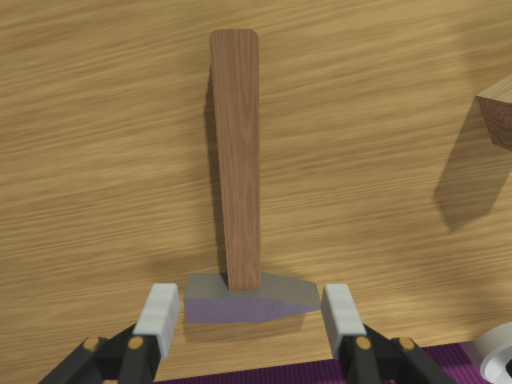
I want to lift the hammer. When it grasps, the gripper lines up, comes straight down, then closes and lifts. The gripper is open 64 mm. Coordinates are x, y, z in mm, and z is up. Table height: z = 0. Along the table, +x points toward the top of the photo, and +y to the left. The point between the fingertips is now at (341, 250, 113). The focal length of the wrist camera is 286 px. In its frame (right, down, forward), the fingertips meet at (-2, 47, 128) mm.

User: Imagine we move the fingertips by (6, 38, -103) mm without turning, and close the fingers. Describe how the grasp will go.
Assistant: A finger hits the hammer on the way in.

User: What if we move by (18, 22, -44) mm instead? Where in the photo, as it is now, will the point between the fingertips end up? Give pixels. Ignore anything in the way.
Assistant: (211, 211)

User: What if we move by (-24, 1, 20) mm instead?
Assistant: (247, 373)

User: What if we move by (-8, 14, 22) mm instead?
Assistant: (214, 356)

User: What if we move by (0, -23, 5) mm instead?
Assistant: (302, 304)

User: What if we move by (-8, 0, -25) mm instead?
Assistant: (250, 269)

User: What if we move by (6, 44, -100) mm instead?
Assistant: (193, 186)

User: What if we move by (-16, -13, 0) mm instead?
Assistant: (278, 320)
